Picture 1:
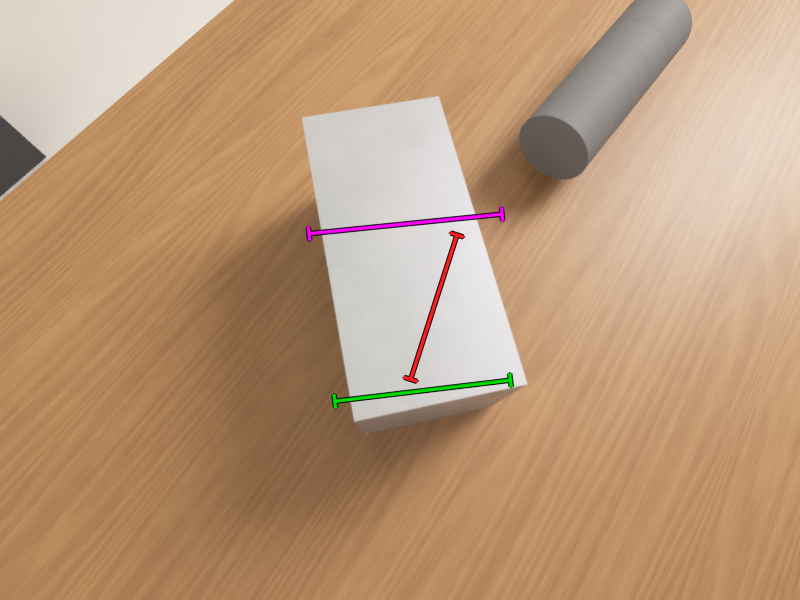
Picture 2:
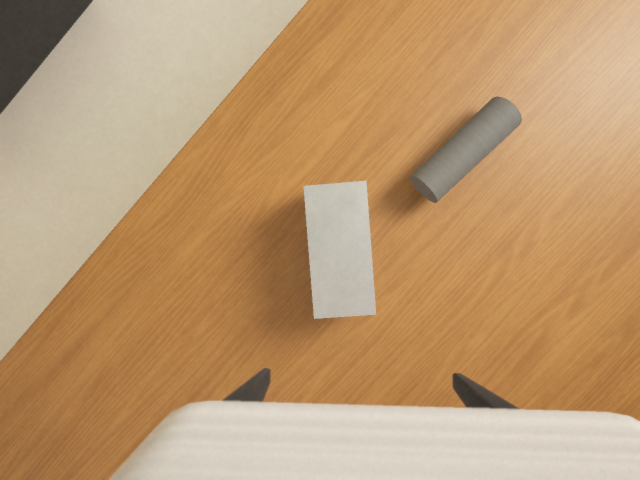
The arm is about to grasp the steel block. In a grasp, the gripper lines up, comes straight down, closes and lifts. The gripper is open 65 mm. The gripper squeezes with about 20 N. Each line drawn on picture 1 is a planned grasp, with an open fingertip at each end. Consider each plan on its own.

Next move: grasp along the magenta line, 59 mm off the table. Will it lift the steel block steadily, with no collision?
No

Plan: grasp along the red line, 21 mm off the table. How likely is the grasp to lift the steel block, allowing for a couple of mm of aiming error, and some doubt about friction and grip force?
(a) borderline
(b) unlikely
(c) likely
b
